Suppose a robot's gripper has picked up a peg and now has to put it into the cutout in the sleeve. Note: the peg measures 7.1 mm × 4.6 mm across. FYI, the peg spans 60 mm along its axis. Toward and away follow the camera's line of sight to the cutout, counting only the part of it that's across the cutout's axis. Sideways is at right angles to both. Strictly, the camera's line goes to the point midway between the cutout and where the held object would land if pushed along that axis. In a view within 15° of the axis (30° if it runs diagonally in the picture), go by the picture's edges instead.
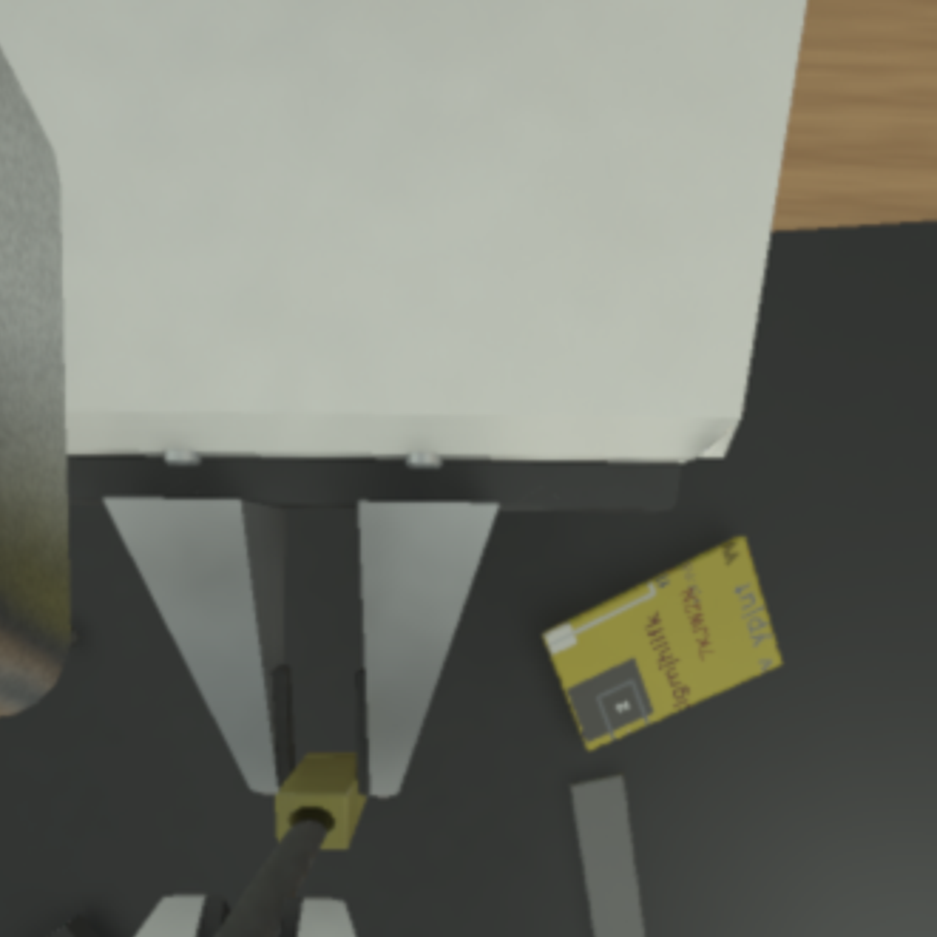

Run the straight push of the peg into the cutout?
Not yet. Roll the peg 22° clockwise, as seen from its tail end. Then slide it straight in.
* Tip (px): (304, 837)
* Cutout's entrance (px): (311, 821)
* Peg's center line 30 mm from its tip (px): (263, 905)
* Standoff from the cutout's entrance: 8.3 mm
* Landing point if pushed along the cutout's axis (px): (312, 822)
